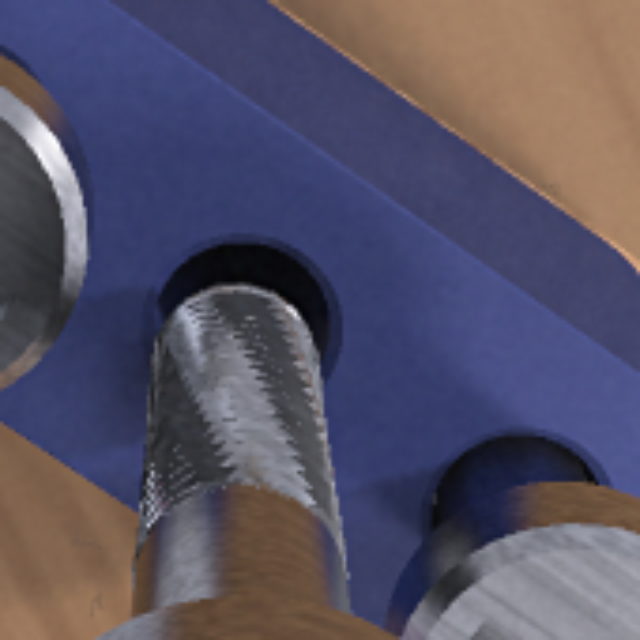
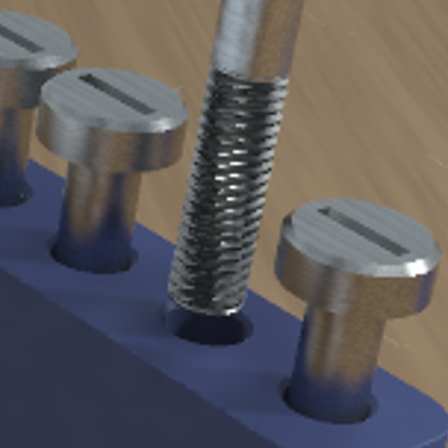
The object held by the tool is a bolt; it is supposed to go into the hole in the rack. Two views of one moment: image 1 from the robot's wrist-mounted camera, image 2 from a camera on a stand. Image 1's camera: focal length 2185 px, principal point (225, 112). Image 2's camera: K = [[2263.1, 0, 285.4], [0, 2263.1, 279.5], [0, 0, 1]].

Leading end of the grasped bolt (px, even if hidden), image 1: (234, 360)
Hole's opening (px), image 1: (241, 330)
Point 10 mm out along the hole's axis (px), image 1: (242, 366)
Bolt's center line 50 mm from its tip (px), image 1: (240, 581)
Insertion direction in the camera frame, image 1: [0.00, -0.24, 0.97]
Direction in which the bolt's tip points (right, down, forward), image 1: [0.00, -0.21, 0.98]
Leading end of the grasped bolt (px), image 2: (205, 300)
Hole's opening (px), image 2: (205, 321)
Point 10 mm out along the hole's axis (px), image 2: (213, 277)
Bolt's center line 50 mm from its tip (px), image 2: (249, 67)
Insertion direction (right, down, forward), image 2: [-0.17, 0.88, 0.44]
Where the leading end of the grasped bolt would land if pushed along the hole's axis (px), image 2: (201, 323)
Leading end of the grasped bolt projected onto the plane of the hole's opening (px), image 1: (234, 341)

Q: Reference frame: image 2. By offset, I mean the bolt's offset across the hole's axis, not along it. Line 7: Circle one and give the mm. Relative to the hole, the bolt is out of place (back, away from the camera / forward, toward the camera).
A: Forward, toward the camera, 1.0 mm

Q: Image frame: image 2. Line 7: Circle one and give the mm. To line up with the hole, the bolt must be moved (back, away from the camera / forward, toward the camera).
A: Back, away from the camera, 1.0 mm

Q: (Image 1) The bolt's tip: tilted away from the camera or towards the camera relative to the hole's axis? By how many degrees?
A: Away, 1°
